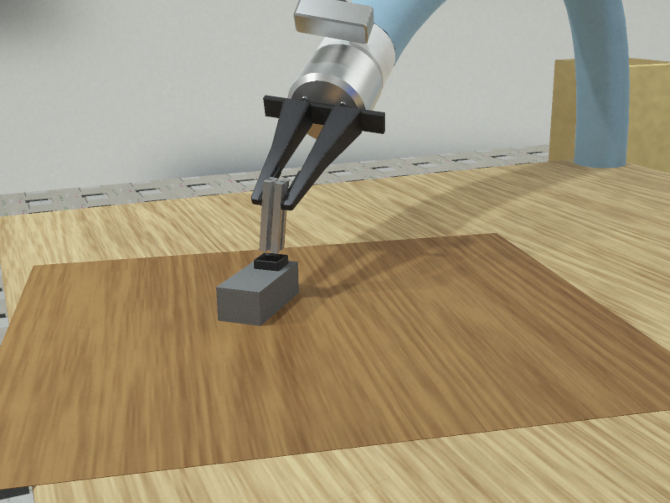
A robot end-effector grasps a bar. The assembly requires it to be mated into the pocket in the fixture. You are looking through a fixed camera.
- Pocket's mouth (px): [271, 257]
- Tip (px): [271, 249]
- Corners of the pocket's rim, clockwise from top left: [257, 259], [265, 253], [284, 255], [276, 261]
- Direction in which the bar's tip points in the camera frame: [-0.09, 0.94, 0.33]
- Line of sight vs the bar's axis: 70 degrees
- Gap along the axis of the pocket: 6.0 mm
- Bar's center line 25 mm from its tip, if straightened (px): [270, 217]
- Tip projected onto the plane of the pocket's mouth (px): [271, 256]

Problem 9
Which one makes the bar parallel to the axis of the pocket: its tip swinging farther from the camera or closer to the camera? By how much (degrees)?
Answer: 3 degrees closer

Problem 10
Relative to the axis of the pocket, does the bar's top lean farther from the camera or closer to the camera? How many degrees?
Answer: 3 degrees closer

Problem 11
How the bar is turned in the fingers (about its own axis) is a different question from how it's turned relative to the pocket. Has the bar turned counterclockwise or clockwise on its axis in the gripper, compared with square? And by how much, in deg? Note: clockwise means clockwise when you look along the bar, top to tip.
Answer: 0 degrees

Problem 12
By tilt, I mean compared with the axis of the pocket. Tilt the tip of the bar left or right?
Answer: Right

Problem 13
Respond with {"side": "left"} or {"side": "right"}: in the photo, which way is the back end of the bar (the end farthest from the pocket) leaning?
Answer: {"side": "right"}

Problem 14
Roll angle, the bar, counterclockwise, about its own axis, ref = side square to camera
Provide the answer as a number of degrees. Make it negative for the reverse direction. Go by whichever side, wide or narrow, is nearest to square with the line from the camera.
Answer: -21

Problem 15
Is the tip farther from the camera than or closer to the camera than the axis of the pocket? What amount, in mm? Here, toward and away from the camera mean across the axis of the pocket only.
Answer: Unclear from this view: probably between 3.0 mm closer and 8.0 mm farther. I'd look again from closer, or from another side.

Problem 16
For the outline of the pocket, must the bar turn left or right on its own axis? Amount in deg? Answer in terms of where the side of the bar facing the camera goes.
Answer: 2 degrees left
